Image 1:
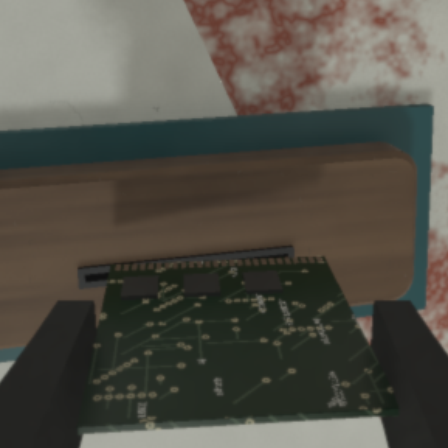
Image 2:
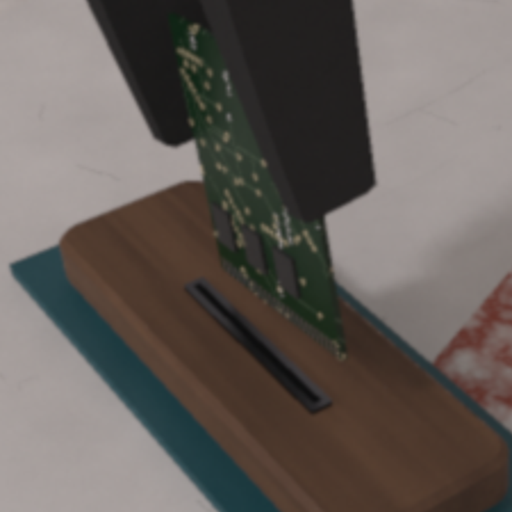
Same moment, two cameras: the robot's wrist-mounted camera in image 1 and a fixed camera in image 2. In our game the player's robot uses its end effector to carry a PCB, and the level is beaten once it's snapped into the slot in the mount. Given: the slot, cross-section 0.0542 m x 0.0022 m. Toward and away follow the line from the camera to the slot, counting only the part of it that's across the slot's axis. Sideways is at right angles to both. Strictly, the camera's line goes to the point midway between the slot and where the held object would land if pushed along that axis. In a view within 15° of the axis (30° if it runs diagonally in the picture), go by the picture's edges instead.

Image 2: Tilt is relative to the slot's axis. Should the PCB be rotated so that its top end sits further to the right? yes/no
yes

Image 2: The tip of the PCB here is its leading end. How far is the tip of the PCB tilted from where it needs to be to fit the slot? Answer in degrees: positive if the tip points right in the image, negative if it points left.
+3.4°

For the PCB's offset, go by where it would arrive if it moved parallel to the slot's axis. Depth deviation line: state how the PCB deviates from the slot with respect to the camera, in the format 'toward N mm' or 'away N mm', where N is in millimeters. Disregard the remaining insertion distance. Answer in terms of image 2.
toward 3.2 mm

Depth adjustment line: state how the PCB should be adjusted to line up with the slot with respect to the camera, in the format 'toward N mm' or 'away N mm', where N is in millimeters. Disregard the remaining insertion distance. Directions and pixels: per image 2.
away 3.2 mm

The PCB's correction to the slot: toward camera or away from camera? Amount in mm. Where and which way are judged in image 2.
Away from camera, 3.2 mm.

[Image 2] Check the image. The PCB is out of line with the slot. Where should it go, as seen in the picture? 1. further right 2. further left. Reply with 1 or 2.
2

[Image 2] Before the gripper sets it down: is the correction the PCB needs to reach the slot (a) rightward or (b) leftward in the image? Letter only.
b

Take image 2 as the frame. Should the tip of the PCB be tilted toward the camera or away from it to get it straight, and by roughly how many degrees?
Away from the camera, 6.6°
